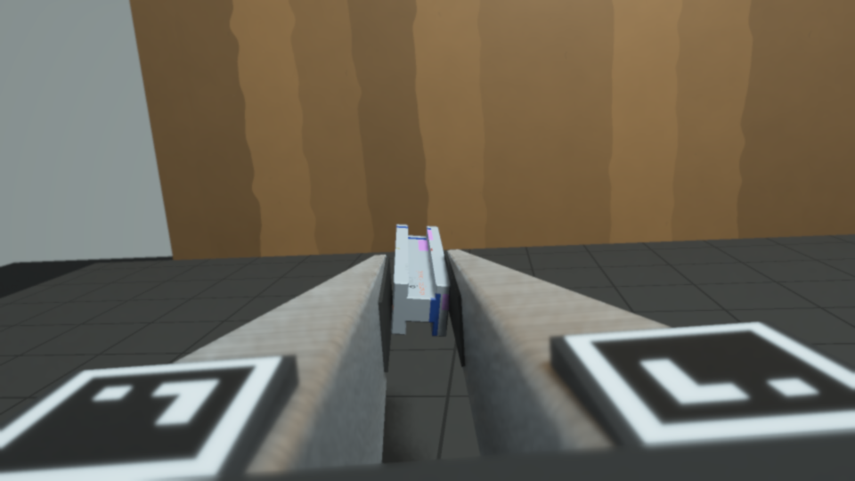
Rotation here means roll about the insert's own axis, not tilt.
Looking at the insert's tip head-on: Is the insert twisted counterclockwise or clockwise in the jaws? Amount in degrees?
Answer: counterclockwise, 8°
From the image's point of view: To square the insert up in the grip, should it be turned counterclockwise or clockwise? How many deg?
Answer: counterclockwise, 8°
